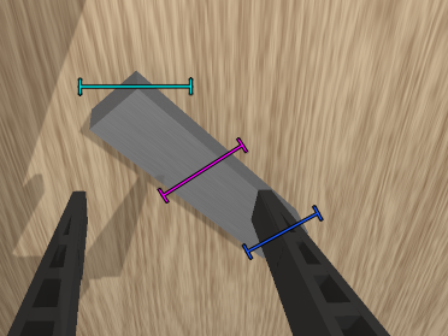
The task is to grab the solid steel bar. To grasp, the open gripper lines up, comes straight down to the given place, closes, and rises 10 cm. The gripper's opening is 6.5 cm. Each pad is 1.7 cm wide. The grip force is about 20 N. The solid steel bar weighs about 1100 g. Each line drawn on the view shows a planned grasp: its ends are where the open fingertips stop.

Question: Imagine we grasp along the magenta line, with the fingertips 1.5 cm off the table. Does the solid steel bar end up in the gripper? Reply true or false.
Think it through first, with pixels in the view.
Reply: Open fingertips: [163, 195] and [242, 145]
Way in: clear.
The fingers overlap it by 0.6 cm from their tips.
Width at the pads: 4.0 cm
Once gripped, the pads press on it head-on.
Weight: about 1100 g
Center of mass: [206, 175], 1.0 cm horizontally from the middle of where it's gripped
The pads can hold that.
Answer: true
